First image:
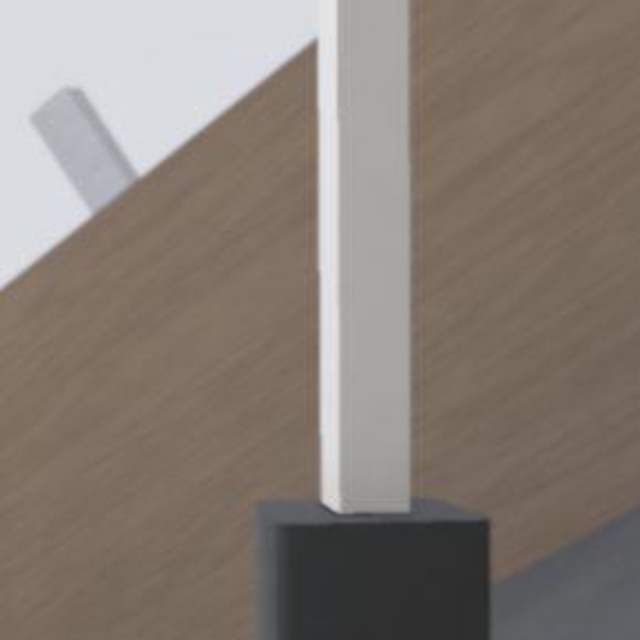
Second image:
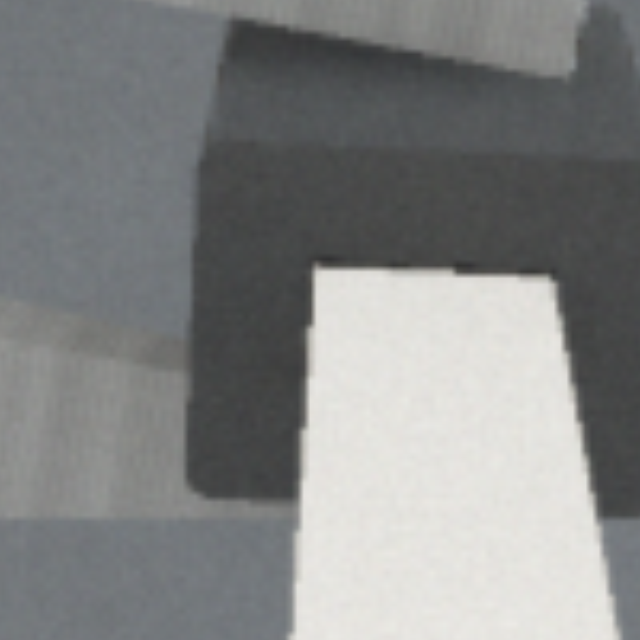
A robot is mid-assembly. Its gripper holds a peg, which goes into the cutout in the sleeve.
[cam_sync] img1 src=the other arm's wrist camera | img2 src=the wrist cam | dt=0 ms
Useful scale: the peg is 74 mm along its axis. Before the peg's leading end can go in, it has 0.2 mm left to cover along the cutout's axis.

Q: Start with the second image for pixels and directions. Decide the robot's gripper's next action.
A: It's lined up and straight, so push it straight in.
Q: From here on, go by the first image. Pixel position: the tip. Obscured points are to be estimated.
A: (364, 507)
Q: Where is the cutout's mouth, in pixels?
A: (363, 509)
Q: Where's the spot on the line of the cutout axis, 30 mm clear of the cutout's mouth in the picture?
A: (360, 147)
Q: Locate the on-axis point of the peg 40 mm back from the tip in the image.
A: (361, 22)
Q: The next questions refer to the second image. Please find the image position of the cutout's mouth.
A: (429, 331)
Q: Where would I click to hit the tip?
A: (430, 334)
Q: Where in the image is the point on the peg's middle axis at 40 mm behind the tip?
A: (446, 635)
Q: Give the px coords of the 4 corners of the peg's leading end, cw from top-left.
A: (315, 267), (551, 278), (544, 400), (309, 389)
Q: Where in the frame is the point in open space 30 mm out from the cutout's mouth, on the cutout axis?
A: (439, 539)
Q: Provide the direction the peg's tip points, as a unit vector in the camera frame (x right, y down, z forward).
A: [0.02, -0.19, 0.98]
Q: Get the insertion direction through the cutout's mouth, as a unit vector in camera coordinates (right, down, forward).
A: [0.02, -0.19, 0.98]
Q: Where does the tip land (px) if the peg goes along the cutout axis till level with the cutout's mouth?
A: (430, 333)
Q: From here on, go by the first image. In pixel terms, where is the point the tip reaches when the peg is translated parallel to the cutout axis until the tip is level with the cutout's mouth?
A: (364, 509)
